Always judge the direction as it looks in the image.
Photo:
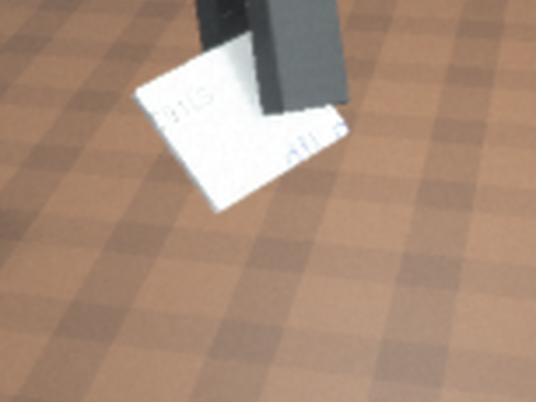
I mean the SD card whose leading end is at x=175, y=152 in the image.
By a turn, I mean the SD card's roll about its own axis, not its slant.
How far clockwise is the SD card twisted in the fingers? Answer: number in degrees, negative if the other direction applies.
-24
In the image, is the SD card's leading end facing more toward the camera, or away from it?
Toward
